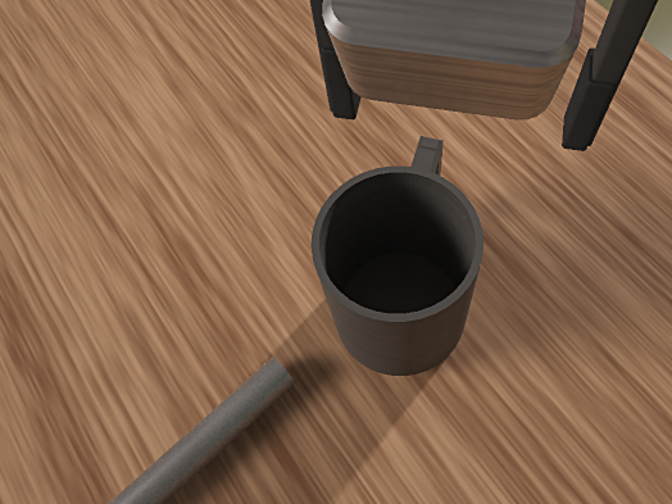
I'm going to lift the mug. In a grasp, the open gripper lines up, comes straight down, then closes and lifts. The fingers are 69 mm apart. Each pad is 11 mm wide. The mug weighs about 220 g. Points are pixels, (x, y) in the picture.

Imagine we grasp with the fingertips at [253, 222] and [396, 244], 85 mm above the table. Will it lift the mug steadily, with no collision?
Yes
